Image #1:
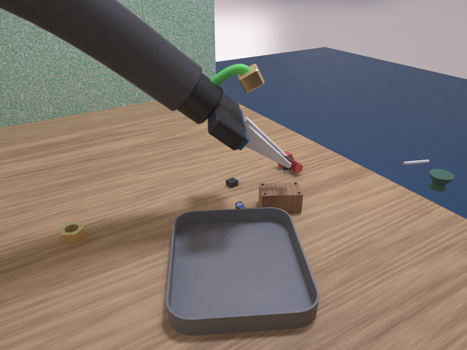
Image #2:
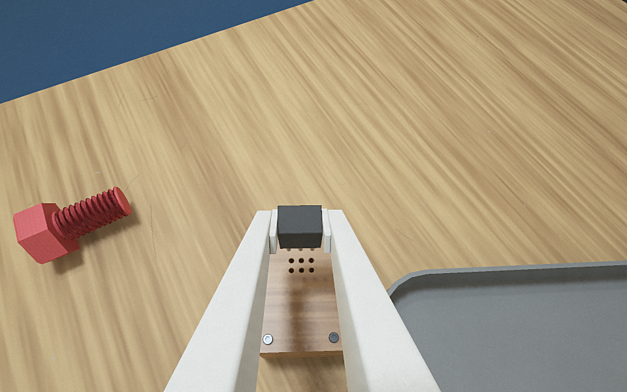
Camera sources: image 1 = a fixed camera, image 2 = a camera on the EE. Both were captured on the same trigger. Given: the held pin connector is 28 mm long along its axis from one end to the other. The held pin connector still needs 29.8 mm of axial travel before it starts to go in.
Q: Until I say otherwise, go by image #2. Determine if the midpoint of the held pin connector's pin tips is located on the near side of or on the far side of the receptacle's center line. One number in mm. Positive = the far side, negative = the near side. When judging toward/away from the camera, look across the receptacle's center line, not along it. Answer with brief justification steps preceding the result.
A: Image #2: tip at (300, 243), receptacle at (301, 265)
Image #1: tip at (285, 173), receptacle at (284, 189)
Let g be the gap along the axis, d the offset away from image #2's camera, and s the offset to the right in image #2
s ≈ -0.3 mm
In image #2 it looks 9.4 mm out along the axis: 0.29 g + 0.96 d = 9.4
In image #1 it looks 25.8 mm out along the axis: 0.86 g + 0.11 d - 0.5 s = 25.8
Solving: g = 29.7 mm, d = 0.8 mm
So: 0.8

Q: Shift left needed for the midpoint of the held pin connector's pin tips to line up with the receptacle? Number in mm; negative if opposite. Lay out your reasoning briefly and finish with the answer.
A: Tip at (300, 243), receptacle at (301, 265)
Gap along the axis ≈ 29.8 mm
Pushed straight in, it lands at (300, 264)
Its miss has a component of 0.7 px left
Scale that way ≈ 1.97 px/mm
Offset = 0.7 / 1.97 = 0.4 mm
So: -0.4

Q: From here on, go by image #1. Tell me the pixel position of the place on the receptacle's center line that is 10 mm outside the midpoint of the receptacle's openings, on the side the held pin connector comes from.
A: (284, 183)

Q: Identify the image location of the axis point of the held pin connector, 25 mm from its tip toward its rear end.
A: (286, 159)

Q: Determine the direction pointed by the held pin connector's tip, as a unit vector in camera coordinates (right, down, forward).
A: [0.04, 0.87, 0.48]

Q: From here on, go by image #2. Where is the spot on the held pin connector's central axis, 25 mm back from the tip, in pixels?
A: (299, 221)

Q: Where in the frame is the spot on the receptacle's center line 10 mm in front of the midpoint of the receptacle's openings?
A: (301, 259)

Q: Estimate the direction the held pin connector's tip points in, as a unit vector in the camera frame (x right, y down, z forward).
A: [-0.02, 0.44, 0.90]

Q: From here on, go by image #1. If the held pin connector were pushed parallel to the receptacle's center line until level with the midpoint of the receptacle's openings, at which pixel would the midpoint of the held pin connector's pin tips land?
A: (284, 188)

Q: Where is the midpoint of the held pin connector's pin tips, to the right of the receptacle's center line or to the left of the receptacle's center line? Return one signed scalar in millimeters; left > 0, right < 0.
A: -0.6
